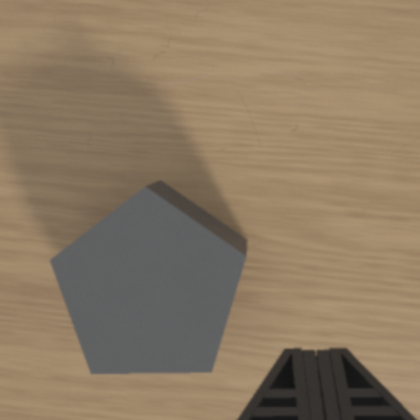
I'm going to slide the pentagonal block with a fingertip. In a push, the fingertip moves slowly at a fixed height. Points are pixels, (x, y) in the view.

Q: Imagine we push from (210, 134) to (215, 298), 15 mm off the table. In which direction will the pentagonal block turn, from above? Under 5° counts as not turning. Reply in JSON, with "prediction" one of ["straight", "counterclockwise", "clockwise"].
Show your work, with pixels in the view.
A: In the view, it goes mostly down.
The center of mass is at (156, 278).
The push's line passes right of the center of mass.
Pushing down, right of the center of mass, turns it clockwise.
Answer: {"prediction": "clockwise"}
